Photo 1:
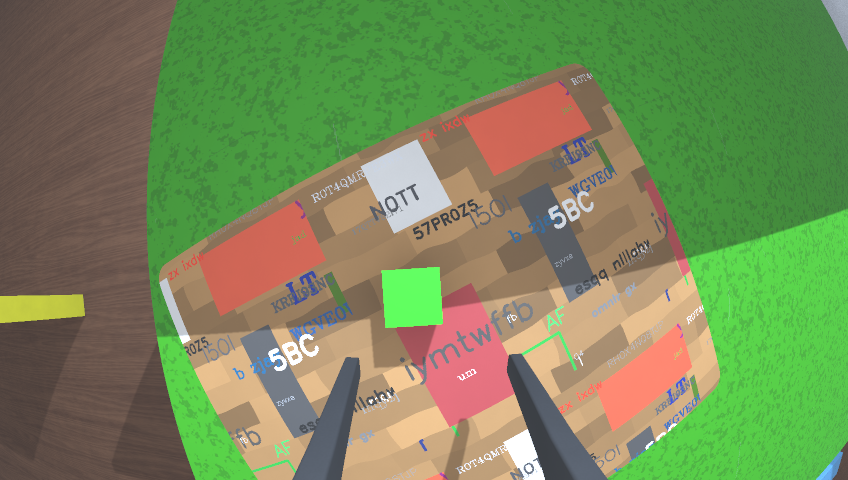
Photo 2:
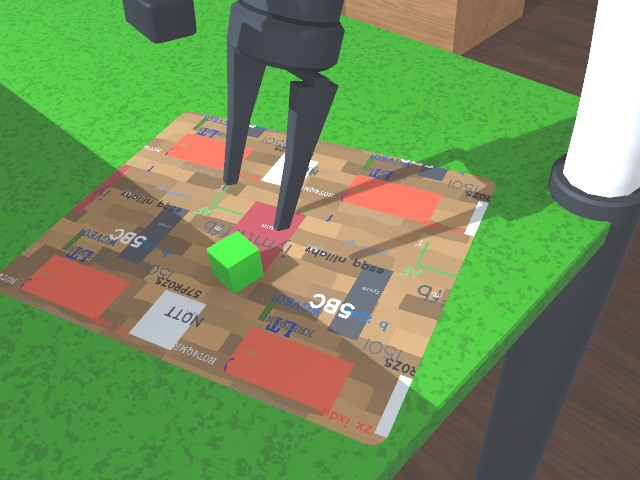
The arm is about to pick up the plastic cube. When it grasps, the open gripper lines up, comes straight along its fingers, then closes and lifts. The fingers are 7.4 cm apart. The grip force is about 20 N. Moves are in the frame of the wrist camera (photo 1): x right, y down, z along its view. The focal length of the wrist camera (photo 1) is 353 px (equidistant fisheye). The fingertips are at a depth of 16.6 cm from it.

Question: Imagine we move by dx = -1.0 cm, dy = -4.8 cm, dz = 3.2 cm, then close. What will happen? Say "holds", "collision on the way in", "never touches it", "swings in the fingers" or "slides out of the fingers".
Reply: holds
